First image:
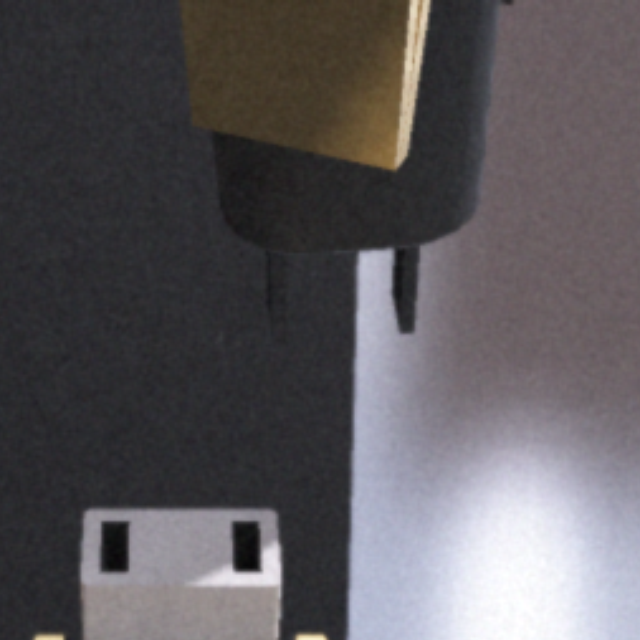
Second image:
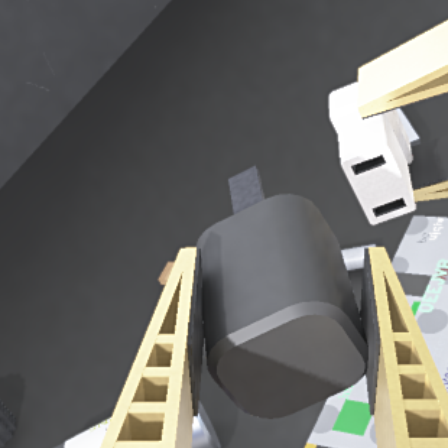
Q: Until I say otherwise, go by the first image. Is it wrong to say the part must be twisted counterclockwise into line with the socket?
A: Yes
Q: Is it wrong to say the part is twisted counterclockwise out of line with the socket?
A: No
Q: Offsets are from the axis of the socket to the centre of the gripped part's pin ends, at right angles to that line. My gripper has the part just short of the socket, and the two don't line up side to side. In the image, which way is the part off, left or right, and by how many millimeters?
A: Right, 14.6 mm
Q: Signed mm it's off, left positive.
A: -14.6 mm
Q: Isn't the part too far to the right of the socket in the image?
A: Yes
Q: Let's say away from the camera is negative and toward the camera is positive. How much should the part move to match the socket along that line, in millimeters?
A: +23.0 mm
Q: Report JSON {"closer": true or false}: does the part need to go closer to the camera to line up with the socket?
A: {"closer": true}
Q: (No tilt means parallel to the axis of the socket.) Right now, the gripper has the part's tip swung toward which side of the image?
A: Right
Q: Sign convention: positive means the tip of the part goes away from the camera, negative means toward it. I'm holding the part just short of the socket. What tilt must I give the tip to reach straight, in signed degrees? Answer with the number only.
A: -7
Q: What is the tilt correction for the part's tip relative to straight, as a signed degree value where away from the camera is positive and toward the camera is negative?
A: -7°
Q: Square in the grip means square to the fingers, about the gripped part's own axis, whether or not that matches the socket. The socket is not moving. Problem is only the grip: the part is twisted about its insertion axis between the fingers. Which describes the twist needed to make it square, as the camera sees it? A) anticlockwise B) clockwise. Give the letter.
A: B
